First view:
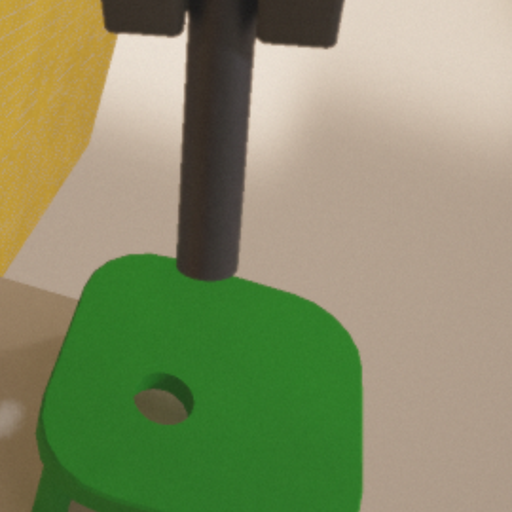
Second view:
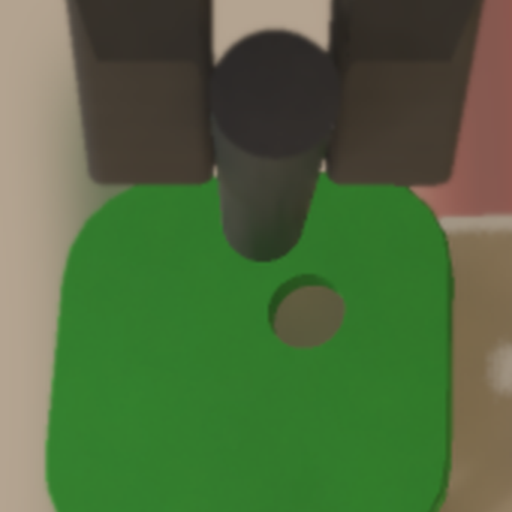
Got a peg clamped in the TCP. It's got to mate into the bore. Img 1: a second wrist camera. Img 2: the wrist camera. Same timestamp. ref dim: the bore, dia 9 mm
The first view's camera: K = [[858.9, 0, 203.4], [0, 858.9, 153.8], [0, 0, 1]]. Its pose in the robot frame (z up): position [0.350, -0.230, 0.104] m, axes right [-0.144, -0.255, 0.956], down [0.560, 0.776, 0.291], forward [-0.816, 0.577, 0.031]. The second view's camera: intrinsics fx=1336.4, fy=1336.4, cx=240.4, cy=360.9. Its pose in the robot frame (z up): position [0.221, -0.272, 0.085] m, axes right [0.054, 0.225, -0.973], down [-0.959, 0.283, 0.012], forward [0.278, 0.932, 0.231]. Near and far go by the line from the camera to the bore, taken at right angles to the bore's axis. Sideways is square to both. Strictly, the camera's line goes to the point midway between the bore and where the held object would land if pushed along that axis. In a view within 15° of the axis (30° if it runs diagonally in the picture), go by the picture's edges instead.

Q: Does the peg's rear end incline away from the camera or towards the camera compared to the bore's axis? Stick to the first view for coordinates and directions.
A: away
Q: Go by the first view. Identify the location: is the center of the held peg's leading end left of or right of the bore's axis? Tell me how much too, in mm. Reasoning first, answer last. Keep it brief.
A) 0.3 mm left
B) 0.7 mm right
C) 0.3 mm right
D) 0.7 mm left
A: Tip at [206, 265], bore at [163, 398]
Gap along the axis ≈ 26.9 mm
Pushed straight in, it lands at [159, 396]
Its miss has a component of 5.2 px left
Scale that way ≈ 6.96 px/mm
Offset = 5.2 / 6.96 = 0.7 mm
=> D
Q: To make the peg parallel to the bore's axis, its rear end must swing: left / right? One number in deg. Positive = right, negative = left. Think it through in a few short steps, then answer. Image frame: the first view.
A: Tip at [206, 265]
30 mm back along its center line: [221, 31]
If it were straight, that would be at [279, 66]
The difference has a component of 69.2 px left
At about 9.14 px/mm, that's 69.2 / 9.14 = 7.6 mm
Its rear end leans asin(7.6 / 30) = 15° that way, so its tip points right
=> 15
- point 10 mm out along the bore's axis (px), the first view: [180, 353]
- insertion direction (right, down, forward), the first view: [-0.25, 0.78, 0.58]
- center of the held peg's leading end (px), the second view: [262, 221]
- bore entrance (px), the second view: [305, 310]
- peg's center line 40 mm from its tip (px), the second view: [272, 126]
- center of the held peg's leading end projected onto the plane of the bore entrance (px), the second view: [312, 310]
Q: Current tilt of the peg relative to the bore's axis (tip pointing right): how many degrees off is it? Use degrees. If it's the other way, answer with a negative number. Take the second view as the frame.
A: -5
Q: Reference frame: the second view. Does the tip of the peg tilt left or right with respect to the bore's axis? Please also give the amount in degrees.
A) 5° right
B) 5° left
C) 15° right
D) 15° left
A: B
